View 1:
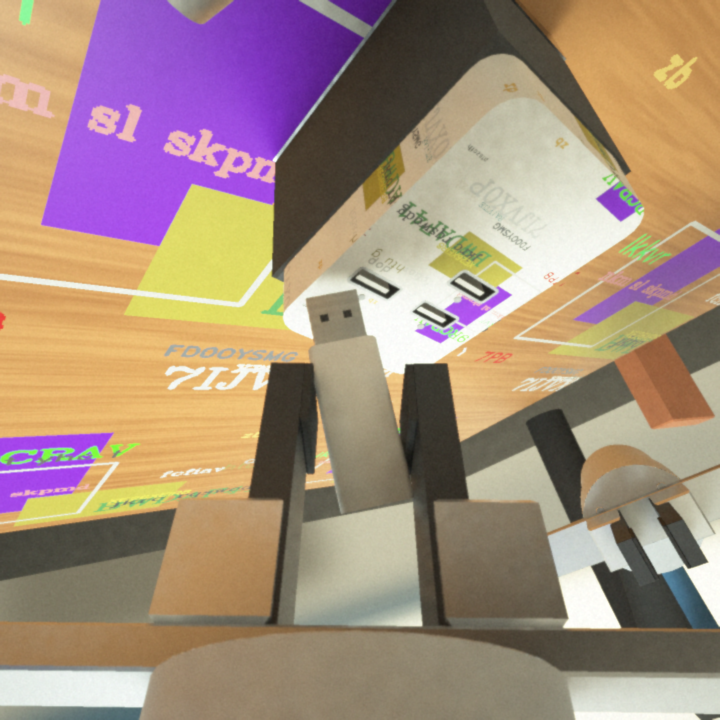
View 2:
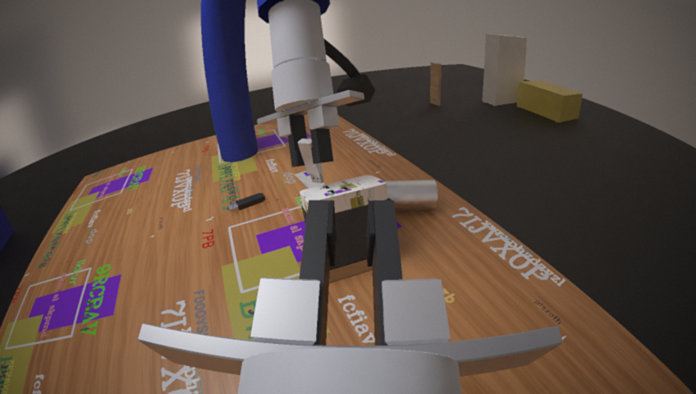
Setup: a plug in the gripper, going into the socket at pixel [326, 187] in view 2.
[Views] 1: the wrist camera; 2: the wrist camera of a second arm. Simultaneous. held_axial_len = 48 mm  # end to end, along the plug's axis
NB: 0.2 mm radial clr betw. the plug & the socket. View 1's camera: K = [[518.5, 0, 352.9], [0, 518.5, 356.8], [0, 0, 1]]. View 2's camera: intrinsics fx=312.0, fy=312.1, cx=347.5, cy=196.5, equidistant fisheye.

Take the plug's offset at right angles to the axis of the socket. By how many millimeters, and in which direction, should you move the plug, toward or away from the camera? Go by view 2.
9 mm toward the camera

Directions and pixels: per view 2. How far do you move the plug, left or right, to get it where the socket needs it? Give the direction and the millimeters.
7 mm right

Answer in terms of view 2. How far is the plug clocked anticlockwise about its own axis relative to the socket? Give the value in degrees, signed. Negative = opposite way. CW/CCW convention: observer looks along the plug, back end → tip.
38.9

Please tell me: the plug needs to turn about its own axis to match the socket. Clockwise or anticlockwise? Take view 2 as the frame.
Clockwise

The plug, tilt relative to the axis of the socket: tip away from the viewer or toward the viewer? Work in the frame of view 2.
Away

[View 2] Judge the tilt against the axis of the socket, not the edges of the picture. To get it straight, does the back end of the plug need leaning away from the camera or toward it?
Away from the camera
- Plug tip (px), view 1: (330, 296)
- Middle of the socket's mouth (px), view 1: (375, 284)
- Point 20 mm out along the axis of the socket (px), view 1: (383, 351)
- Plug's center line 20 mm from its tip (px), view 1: (349, 378)
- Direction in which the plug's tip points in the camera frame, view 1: [-0.21, -0.94, 0.27]
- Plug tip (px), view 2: (318, 181)
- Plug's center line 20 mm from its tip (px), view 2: (313, 165)
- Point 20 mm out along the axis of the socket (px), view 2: (322, 168)
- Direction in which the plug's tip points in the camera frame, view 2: [0.20, 0.78, 0.60]
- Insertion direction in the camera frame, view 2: [0.16, 0.95, 0.28]
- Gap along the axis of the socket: 5 mm
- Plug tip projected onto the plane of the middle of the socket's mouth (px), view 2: (319, 186)
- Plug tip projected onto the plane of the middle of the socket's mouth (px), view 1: (329, 279)

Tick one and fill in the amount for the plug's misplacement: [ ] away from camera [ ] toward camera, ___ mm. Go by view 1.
Toward camera, 3 mm

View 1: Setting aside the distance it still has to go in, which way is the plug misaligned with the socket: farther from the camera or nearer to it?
Nearer
